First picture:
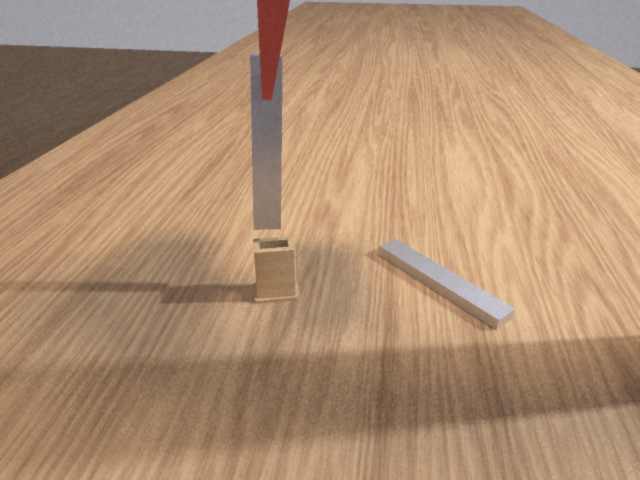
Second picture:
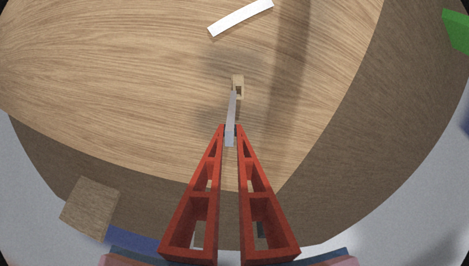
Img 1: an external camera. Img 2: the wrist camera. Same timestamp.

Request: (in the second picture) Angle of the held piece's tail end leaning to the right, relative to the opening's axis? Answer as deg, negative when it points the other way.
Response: -3
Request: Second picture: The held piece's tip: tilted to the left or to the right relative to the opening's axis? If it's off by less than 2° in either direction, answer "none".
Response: Right
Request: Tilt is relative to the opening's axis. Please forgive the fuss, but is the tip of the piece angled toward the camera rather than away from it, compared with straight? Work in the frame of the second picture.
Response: No
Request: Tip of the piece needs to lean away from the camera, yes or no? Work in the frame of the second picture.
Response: No
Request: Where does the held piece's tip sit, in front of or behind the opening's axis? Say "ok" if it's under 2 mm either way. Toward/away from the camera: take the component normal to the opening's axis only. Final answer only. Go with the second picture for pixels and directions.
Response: Behind
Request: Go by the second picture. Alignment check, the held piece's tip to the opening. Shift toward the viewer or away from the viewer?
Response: Toward
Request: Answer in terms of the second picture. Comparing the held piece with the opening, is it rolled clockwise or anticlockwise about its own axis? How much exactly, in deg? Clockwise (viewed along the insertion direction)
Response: 3° clockwise
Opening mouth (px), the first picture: (273, 244)
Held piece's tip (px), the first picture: (267, 226)
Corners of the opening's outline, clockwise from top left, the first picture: (259, 241), (287, 239), (288, 246), (259, 248)
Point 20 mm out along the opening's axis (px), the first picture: (272, 214)
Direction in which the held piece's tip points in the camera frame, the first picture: [-0.04, 0.88, 0.47]
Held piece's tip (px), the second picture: (233, 96)
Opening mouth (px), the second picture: (238, 91)
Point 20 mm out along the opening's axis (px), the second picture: (239, 97)
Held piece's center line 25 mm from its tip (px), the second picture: (232, 103)
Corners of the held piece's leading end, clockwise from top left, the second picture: (231, 90), (236, 90), (236, 101), (230, 101)
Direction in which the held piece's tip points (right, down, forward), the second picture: [0.03, -0.56, 0.83]
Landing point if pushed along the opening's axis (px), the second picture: (233, 93)
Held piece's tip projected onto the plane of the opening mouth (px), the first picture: (267, 238)
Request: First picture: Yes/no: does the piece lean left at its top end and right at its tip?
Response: no
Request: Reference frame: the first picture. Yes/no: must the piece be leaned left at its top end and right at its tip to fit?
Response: yes
